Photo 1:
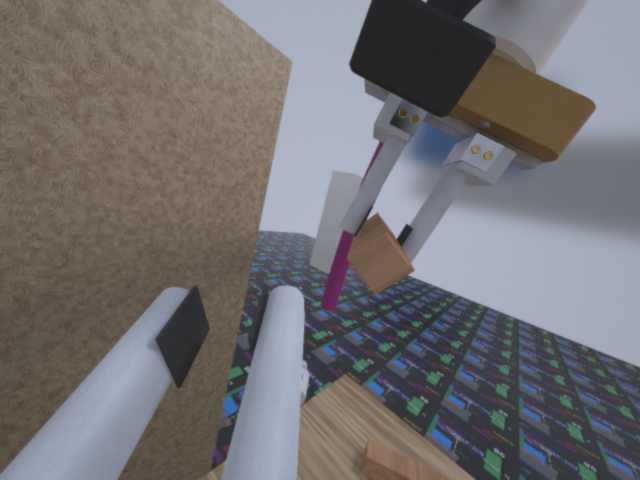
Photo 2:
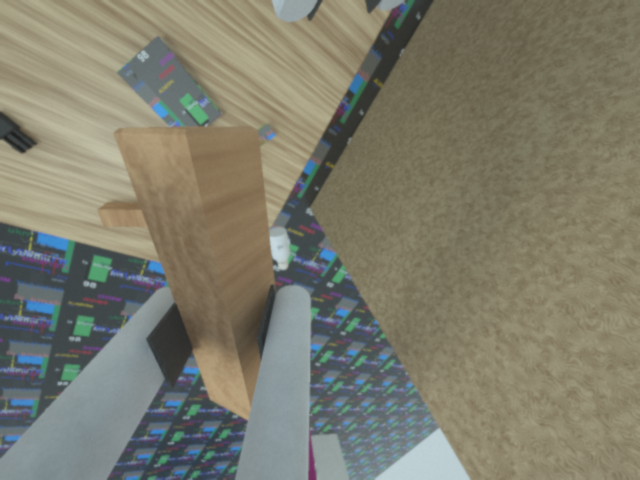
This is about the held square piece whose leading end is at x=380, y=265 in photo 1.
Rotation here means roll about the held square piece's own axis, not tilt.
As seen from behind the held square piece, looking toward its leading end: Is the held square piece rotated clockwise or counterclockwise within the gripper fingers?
Counterclockwise

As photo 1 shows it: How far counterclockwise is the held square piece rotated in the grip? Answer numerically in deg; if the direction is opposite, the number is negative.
-24
